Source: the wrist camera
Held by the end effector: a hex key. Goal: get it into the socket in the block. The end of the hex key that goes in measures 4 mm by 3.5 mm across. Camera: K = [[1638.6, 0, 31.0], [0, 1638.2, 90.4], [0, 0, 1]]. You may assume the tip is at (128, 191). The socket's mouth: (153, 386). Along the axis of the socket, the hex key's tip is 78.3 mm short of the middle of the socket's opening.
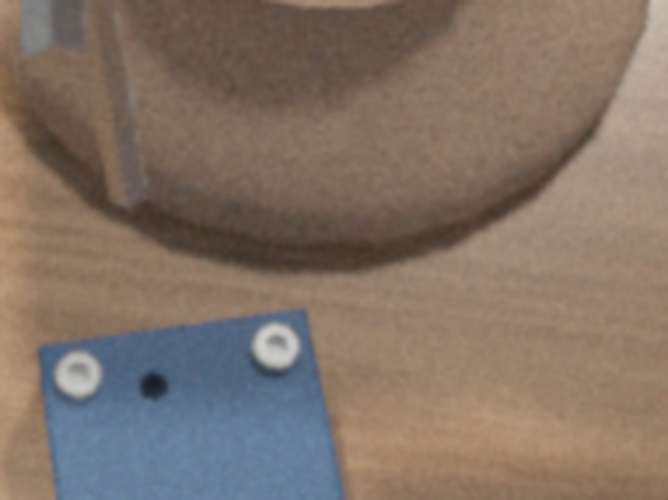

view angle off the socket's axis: 14°
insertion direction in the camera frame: [0.06, 0.41, 0.91]
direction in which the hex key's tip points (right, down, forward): [0.13, 0.47, 0.87]
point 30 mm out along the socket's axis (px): (155, 327)
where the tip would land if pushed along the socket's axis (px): (131, 386)
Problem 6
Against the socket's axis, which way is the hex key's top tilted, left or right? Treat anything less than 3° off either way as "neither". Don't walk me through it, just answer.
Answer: left
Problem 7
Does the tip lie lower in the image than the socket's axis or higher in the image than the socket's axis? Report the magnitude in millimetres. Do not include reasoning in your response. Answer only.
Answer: 0.1 mm higher
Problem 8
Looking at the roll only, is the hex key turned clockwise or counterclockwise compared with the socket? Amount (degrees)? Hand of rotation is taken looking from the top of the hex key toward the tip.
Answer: Hard to tell from this view: somewhere between 17° clockwise and 13° counterclockwise. I'd look again from closer, or from another side.
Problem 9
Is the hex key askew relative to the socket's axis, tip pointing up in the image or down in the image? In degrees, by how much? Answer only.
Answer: 4° down
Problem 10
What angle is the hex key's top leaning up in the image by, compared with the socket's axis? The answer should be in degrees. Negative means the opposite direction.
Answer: 4
